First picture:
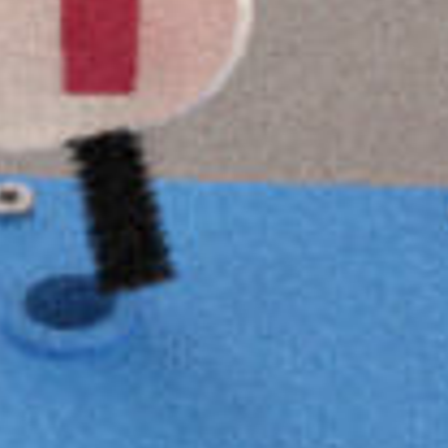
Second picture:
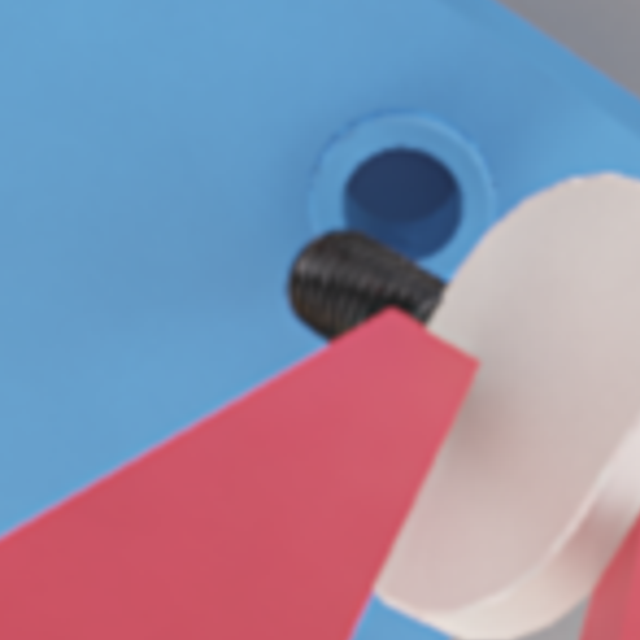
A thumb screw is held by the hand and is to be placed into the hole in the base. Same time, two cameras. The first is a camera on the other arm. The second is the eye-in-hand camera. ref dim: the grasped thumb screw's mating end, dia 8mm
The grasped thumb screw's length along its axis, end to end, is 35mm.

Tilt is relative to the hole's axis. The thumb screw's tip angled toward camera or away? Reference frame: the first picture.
toward
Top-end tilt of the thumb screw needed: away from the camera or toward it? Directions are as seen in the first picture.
The top end needs tilting 30° toward the camera.
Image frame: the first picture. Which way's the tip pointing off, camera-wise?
Toward the camera.
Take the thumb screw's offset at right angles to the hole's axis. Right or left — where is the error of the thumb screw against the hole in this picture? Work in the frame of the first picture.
Right
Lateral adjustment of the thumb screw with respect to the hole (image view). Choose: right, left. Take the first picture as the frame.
Left
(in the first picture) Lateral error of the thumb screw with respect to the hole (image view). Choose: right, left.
Right
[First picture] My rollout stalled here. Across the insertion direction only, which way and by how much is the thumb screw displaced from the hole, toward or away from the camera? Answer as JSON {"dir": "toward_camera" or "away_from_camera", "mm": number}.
{"dir": "toward_camera", "mm": 2.4}
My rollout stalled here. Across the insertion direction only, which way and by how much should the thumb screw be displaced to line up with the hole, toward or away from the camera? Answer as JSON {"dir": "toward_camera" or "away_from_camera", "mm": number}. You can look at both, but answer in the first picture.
{"dir": "away_from_camera", "mm": 2.4}
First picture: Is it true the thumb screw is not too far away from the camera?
Yes
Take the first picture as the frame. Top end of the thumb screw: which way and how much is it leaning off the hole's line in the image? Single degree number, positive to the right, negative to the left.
-11°
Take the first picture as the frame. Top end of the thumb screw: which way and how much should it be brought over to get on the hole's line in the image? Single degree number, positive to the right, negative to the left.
11°
